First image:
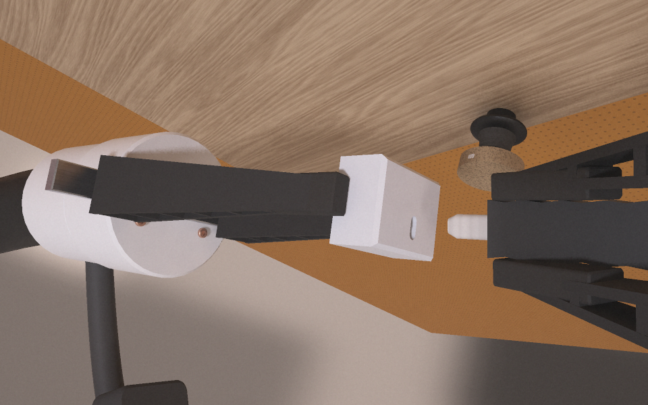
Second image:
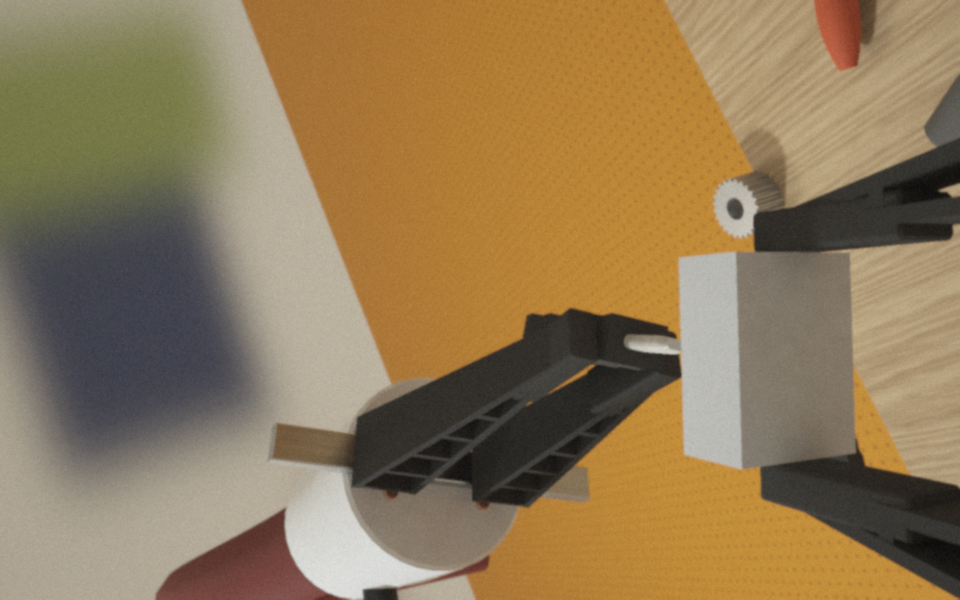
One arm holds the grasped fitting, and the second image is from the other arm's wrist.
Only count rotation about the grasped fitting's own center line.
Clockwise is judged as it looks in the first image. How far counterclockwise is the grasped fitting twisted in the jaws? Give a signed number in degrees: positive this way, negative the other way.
0
